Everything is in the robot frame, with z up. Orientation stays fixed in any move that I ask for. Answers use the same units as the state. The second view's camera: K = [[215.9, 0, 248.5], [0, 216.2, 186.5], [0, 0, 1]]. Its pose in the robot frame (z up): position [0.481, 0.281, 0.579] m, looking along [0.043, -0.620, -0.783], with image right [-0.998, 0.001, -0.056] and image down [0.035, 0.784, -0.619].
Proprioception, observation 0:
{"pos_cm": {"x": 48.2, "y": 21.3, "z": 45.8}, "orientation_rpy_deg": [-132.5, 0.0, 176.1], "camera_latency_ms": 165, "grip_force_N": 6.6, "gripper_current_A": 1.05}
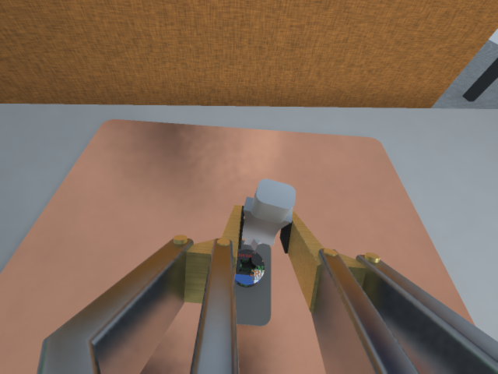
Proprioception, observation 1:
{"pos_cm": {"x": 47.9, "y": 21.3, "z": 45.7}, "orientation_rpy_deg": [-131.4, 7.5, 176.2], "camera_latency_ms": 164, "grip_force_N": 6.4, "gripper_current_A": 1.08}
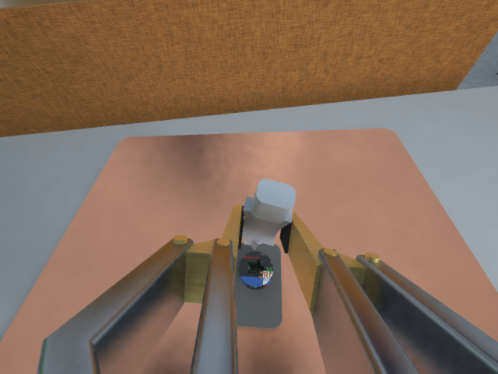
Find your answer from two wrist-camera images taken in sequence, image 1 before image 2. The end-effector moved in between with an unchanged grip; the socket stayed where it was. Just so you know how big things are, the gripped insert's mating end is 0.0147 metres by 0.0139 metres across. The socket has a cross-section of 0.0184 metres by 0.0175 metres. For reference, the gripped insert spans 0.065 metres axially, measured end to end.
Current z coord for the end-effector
45.7
